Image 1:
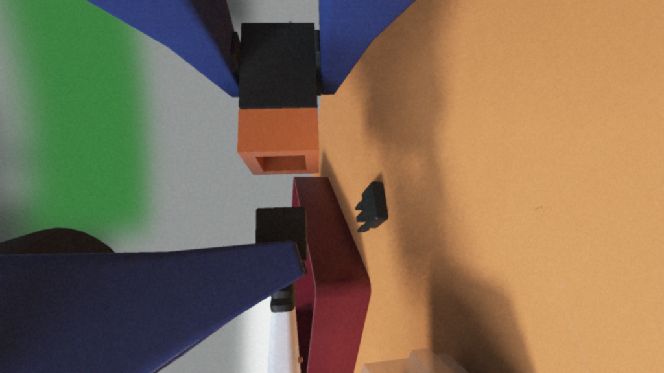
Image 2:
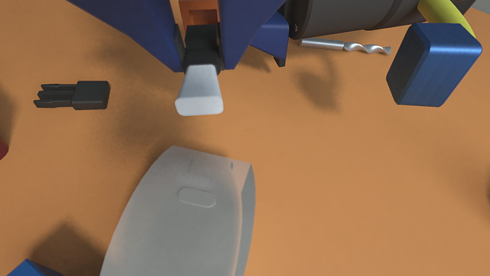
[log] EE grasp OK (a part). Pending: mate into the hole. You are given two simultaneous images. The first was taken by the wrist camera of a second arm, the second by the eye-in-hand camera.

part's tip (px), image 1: (283, 211)
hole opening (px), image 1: (282, 163)
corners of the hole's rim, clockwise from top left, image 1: (255, 156), (305, 155), (306, 170), (263, 171)
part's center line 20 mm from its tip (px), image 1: (283, 274)
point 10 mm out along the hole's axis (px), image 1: (283, 192)
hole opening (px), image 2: (204, 23)
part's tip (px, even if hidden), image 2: (203, 38)
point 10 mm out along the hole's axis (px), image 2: (204, 32)
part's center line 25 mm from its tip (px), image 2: (202, 64)
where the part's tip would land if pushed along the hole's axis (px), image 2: (204, 23)
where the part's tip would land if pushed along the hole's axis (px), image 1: (282, 163)
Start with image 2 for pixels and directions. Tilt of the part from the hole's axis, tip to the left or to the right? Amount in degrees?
0°
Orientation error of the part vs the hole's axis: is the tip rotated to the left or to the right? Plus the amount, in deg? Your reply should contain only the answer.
0°
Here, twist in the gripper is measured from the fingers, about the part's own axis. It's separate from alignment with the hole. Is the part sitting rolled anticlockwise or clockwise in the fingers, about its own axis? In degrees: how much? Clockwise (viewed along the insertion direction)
0°
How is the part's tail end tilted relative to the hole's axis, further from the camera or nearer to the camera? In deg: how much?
0°
